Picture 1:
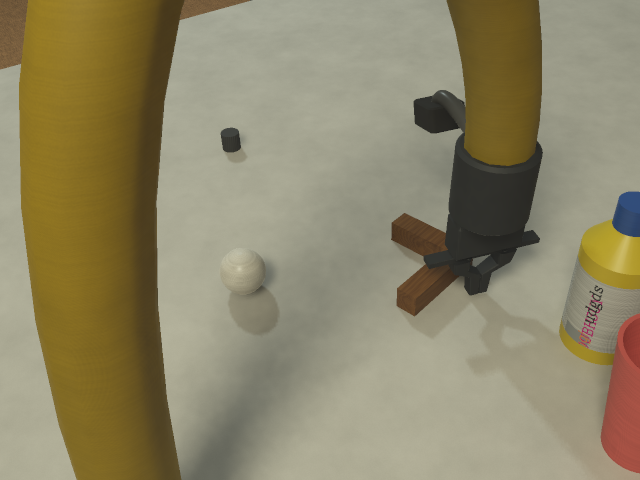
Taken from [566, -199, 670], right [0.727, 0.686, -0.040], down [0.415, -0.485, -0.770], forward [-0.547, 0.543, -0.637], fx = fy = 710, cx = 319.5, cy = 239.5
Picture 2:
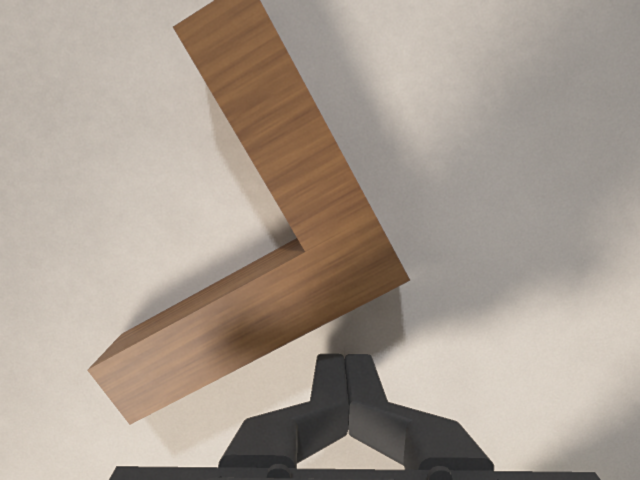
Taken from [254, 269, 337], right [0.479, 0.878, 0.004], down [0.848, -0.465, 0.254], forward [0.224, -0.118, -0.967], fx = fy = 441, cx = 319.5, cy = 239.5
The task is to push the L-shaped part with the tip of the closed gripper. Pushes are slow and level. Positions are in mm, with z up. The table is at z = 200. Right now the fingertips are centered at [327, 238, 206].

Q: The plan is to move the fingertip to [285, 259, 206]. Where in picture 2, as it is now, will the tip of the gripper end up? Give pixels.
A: [338, 234]

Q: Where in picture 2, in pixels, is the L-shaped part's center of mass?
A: [262, 240]

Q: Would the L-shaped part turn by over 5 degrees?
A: Yes
